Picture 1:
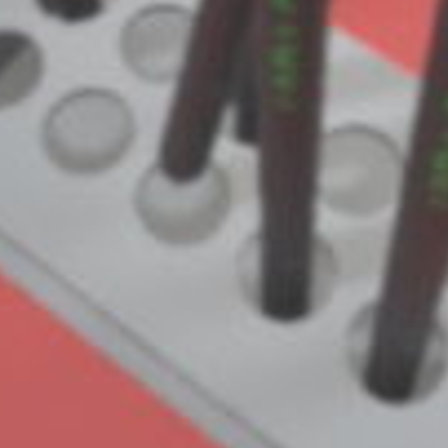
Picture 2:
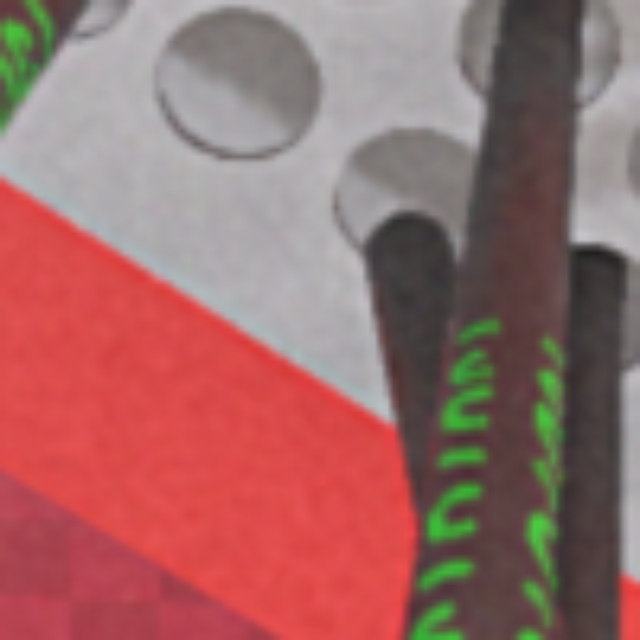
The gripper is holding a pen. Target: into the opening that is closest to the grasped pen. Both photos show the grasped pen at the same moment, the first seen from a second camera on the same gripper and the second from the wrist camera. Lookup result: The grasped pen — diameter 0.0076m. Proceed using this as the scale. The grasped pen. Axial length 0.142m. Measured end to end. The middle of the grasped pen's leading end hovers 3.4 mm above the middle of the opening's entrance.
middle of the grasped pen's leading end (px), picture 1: [174, 185]
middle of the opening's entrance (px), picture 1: [183, 198]
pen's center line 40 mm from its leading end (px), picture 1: [215, 53]
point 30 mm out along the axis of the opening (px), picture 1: [171, 109]
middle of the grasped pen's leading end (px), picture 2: [397, 210]
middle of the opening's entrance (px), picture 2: [415, 202]
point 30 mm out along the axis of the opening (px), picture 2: [381, 358]
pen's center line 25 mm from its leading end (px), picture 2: [427, 334]
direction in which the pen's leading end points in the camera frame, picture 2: [-0.24, -0.30, 0.92]
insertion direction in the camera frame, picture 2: [-0.06, -0.32, 0.95]
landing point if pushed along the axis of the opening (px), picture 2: [401, 194]
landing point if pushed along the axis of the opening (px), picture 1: [175, 194]
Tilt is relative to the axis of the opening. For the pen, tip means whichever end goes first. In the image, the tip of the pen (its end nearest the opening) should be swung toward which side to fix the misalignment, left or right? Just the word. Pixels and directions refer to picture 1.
right
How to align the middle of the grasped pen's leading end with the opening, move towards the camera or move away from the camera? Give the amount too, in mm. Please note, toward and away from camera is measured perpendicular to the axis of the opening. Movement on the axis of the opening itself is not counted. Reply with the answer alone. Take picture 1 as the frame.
towards, 0.9 mm
